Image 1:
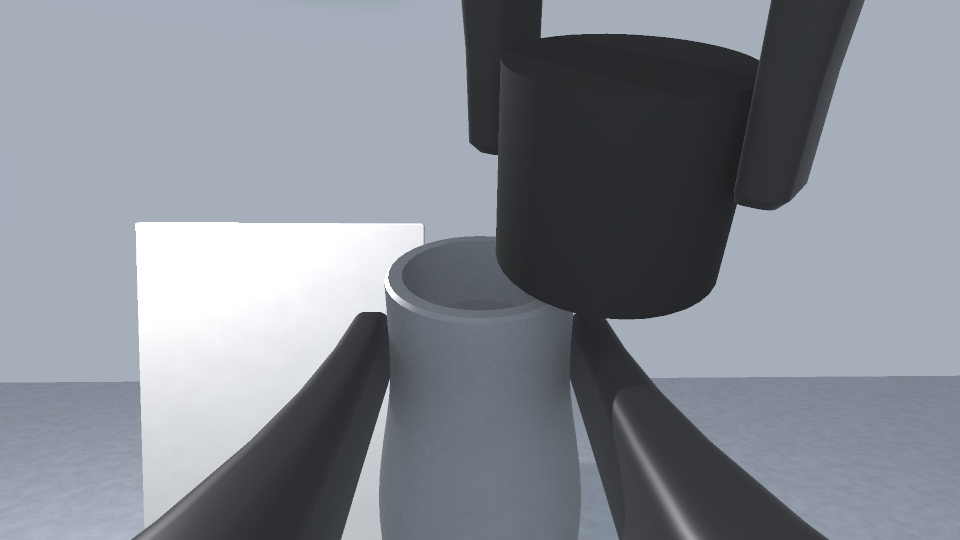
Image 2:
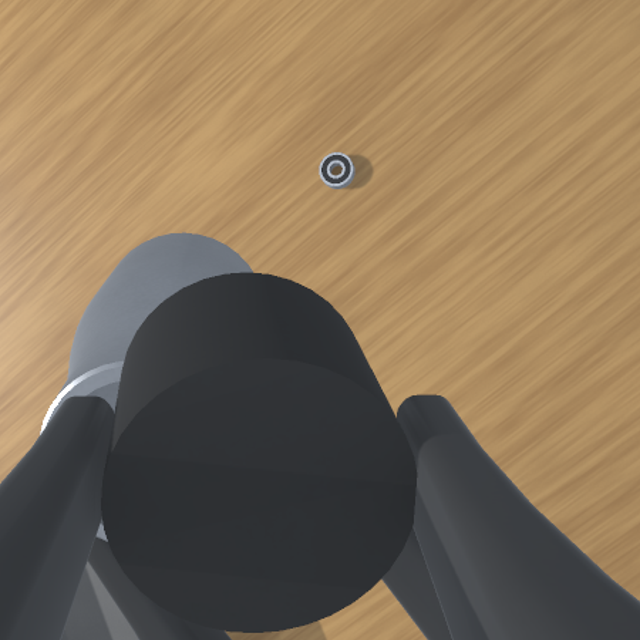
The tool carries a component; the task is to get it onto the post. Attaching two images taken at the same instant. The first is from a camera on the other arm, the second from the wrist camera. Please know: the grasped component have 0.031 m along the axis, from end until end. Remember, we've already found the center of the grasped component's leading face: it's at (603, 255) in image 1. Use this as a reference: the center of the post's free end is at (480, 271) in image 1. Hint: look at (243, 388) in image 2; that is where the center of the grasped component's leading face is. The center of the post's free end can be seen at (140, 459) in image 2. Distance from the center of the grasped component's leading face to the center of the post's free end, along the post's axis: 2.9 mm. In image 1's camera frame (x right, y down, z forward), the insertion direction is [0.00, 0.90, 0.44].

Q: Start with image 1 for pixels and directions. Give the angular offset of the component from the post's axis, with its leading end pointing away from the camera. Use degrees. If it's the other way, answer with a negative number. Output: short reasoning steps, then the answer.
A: If it were straight, the component would be seen about 66° from end-on
It's seen about 60° from end-on
Its rear end leans 66 - 60 = 6° toward the camera, so its leading end points away from the camera
Final answer: 6

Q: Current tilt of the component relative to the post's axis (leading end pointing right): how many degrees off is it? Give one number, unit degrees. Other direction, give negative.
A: -1

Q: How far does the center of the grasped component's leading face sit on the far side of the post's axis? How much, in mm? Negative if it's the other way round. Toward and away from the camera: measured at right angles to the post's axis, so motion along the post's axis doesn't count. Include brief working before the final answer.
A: Image 1: leading end at (603, 255), post at (480, 271)
Image 2: leading end at (243, 388), post at (140, 459)
Let g be the gap along the axis, d the offset away from image 1's camera, and s the offset to the right in image 1
s ≈ 19.9 mm
In image 1 it looks 2.6 mm out along the axis: 0.9 g + 0.44 d - 0.05 s = 2.6
In image 2 it looks -13.6 mm out along the axis: 0.44 g - 0.59 d - 0.68 s = -13.6
Solving: g = 2.9 mm, d = 2.3 mm
Final answer: 2.3
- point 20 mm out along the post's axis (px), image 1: (480, 151)
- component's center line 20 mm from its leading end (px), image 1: (620, 135)
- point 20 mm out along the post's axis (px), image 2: (120, 524)
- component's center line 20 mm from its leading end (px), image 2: (254, 457)
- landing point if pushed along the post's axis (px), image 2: (243, 381)
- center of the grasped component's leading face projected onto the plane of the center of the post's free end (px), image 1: (602, 271)

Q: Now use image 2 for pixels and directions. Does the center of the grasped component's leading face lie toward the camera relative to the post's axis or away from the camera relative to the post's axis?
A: toward

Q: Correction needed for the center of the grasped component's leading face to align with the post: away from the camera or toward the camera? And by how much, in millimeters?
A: 15.2 mm away
